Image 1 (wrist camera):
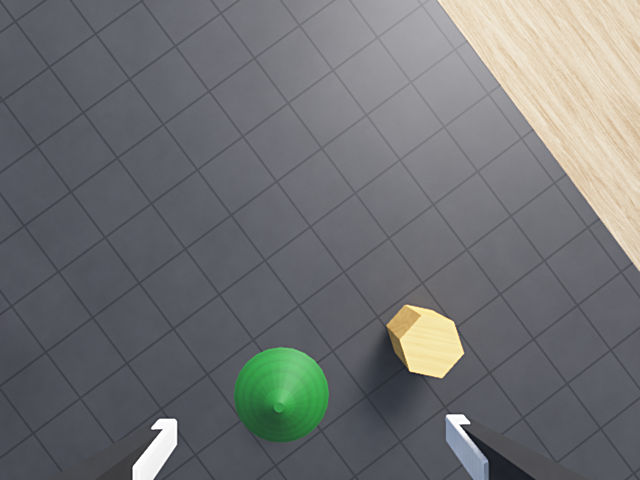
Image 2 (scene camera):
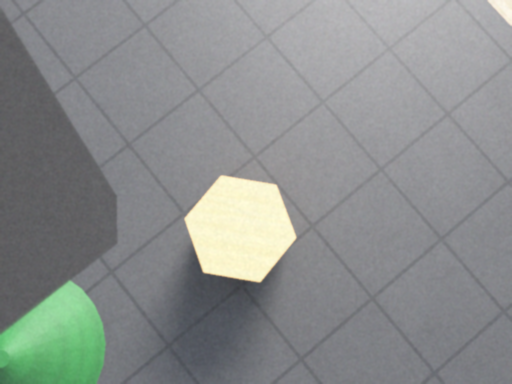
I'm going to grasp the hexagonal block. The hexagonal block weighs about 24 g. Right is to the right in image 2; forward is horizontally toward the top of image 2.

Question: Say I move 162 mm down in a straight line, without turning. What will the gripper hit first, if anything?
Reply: The hexagonal block
